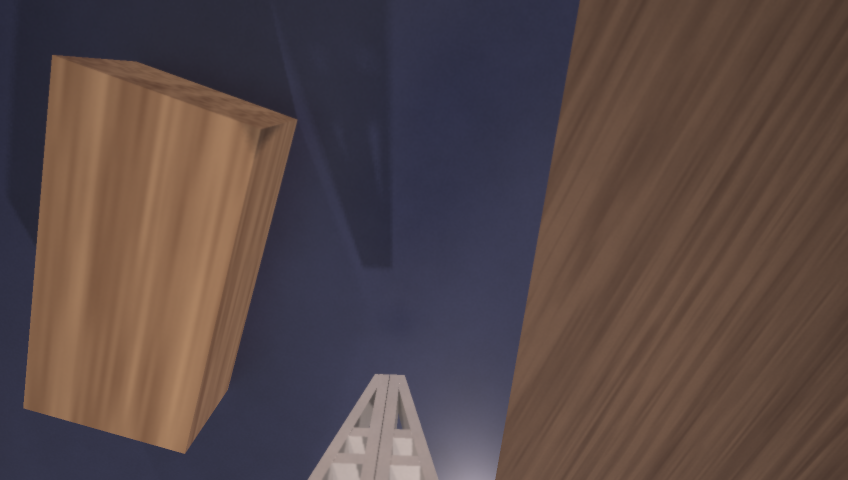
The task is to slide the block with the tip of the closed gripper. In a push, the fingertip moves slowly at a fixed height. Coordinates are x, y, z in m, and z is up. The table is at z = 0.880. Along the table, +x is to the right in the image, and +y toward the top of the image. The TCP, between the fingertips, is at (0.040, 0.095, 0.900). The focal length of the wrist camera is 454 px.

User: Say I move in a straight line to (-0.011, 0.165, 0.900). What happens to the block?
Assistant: It slides, and turns counterclockwise by about 25° (seen from above).
